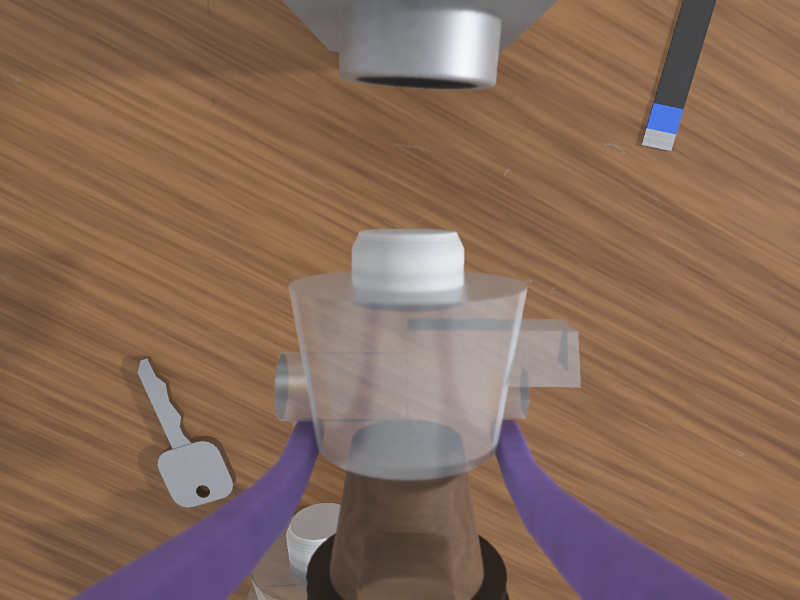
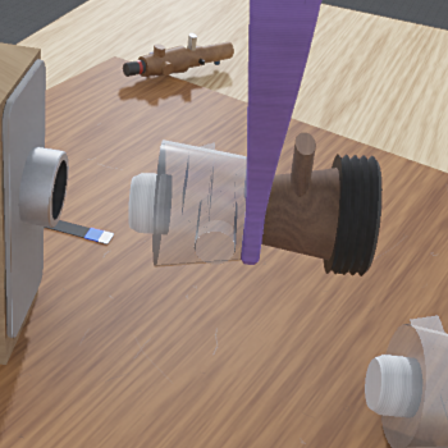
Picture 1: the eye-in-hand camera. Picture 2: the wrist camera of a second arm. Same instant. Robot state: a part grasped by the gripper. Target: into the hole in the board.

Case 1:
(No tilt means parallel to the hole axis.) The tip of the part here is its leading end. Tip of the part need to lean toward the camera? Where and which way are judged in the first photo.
Yes
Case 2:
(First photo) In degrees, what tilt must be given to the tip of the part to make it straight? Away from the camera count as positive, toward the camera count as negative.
-5°
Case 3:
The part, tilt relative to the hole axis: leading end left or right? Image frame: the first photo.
left
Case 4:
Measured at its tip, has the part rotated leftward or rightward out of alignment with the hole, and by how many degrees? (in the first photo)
Leftward, 3°
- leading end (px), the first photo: (407, 231)
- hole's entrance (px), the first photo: (416, 83)
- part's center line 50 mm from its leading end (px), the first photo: (406, 521)
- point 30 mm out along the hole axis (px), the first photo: (405, 276)
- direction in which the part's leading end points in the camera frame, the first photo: [0.00, -0.99, -0.16]
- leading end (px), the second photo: (131, 202)
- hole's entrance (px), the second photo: (59, 190)
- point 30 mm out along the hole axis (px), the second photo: (155, 206)
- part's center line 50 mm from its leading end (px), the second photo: (301, 212)
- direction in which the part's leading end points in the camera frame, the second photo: [-0.98, -0.07, 0.16]
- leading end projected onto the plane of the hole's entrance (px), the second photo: (59, 190)
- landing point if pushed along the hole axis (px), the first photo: (416, 83)
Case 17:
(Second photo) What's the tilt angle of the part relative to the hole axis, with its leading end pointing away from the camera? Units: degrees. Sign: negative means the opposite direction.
0
